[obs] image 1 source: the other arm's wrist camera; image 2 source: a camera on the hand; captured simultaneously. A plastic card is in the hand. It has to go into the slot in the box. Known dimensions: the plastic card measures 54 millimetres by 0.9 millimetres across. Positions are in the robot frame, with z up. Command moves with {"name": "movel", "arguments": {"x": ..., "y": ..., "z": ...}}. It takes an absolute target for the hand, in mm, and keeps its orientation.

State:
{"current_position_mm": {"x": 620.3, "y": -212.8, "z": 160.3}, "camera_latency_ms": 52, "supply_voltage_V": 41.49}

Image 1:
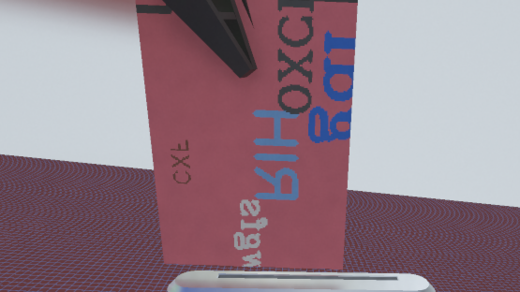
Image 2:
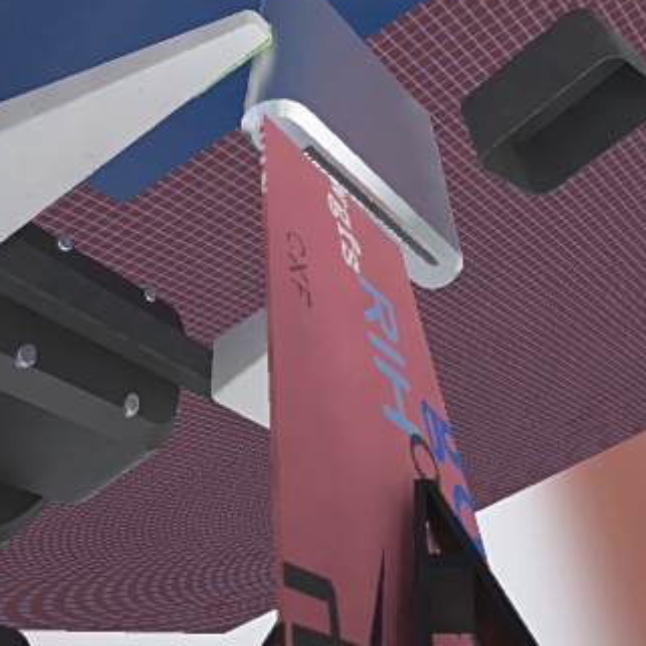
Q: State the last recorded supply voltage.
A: 41.49 V
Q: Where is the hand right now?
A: {"x": 620.3, "y": -212.8, "z": 160.3}
